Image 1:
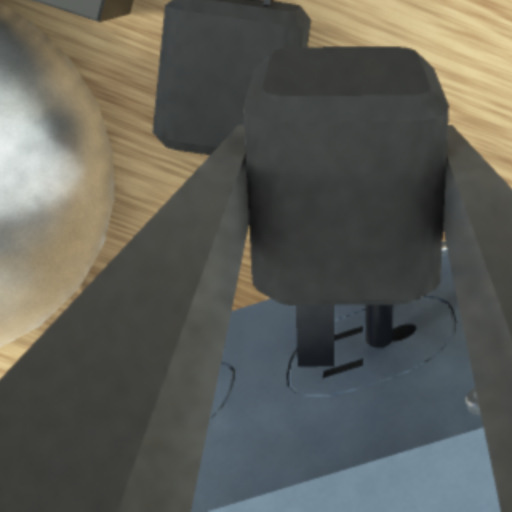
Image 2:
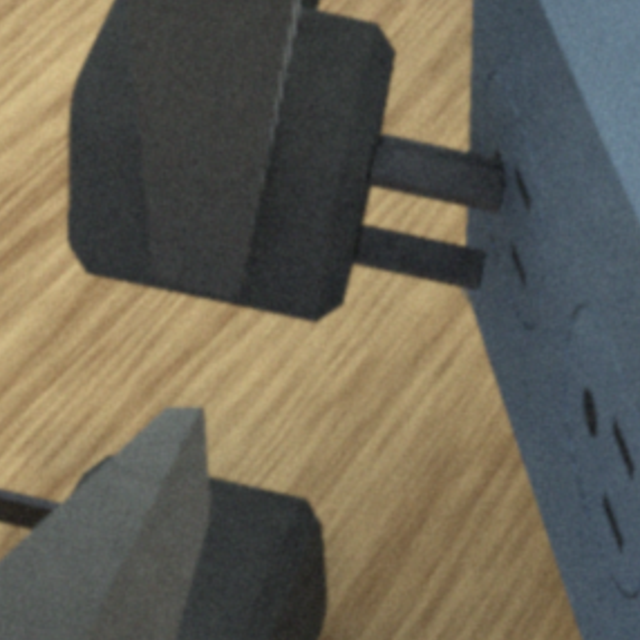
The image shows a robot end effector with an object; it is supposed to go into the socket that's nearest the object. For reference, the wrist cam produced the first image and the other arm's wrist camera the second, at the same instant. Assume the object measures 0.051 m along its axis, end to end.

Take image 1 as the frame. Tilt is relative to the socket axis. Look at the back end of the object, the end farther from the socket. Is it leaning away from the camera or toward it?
Toward it
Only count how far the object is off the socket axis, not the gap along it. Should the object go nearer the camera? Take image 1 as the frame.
No
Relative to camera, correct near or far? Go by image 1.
Far
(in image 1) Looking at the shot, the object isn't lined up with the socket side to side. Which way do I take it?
Right
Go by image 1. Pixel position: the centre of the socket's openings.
(370, 342)
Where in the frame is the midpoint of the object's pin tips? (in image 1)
(345, 342)
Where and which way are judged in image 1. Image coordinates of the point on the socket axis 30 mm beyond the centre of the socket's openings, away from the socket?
(313, 192)
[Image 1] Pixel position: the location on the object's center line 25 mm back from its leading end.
(345, 216)
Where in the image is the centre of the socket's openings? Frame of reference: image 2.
(510, 201)
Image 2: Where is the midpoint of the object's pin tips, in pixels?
(496, 206)
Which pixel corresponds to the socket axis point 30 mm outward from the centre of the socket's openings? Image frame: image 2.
(277, 233)
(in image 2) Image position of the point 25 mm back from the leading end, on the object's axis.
(299, 164)
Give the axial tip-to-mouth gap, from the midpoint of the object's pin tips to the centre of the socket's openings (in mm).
3 mm
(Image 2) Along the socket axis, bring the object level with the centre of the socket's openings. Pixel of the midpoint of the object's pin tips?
(518, 203)
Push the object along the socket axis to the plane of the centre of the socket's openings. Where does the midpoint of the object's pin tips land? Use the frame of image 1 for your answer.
(351, 356)
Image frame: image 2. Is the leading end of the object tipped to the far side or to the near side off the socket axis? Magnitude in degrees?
Near side, 9°
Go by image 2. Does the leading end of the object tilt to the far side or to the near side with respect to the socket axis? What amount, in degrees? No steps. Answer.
Near side, 9°
